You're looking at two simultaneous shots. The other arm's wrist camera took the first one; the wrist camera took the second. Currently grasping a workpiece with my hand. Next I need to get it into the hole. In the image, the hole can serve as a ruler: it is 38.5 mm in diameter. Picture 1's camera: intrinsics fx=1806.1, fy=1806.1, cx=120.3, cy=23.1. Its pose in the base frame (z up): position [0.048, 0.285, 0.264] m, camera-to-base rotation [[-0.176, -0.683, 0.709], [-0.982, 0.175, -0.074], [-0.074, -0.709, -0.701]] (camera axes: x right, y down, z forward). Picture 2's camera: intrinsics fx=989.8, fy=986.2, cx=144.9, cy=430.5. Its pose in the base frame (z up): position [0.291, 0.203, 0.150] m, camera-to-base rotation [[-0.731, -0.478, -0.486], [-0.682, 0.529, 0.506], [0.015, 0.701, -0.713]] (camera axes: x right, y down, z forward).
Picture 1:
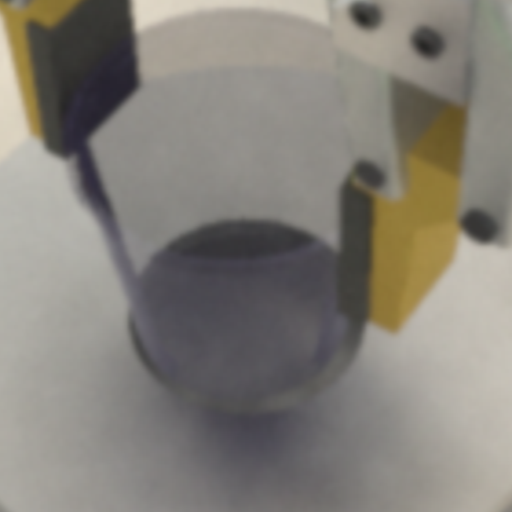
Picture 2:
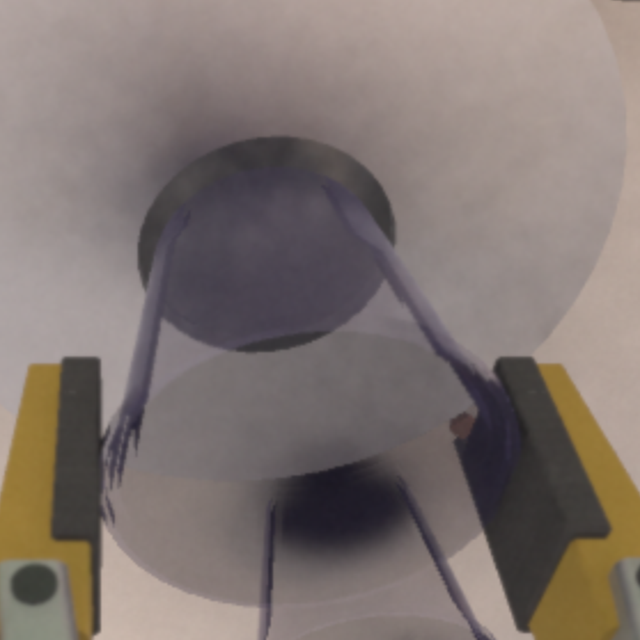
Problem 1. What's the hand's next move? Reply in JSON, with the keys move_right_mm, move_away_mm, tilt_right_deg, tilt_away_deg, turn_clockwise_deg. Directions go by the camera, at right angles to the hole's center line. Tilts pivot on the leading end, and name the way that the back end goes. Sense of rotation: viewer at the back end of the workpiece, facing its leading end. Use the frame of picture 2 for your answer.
{"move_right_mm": 0.3, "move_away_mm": -1.2, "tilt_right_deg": 0, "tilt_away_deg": 0, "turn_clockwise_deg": 0}
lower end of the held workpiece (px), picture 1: [241, 310]
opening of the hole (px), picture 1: [246, 311]
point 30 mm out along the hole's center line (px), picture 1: [241, 191]
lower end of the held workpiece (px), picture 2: [265, 267]
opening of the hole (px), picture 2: [265, 254]
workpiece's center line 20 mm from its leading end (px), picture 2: [281, 354]
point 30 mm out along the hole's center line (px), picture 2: [289, 388]
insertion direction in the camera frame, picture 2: [-0.02, -0.70, 0.71]
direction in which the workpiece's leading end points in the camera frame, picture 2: [-0.02, -0.70, 0.71]
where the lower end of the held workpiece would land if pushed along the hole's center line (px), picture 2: [264, 261]
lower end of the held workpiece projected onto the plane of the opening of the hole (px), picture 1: [241, 316]
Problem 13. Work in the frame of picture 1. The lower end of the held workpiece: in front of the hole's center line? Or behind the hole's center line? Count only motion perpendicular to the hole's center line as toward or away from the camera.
in front
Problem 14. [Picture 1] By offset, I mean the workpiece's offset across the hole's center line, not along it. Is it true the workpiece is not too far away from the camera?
Yes
